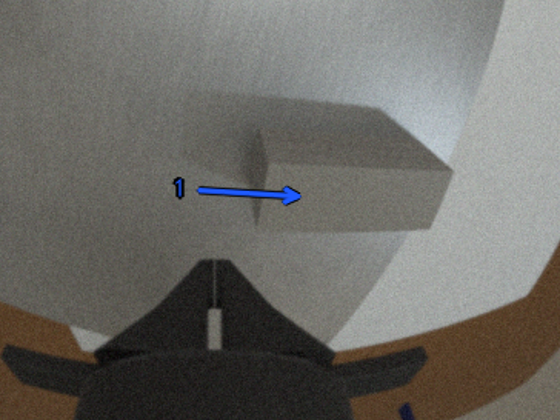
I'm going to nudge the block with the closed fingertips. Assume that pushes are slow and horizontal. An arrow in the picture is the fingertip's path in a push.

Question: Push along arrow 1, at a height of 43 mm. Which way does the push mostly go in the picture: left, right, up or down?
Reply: right

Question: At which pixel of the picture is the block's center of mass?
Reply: (350, 181)

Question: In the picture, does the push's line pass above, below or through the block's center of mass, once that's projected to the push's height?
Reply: Through it

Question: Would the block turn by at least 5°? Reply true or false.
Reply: false
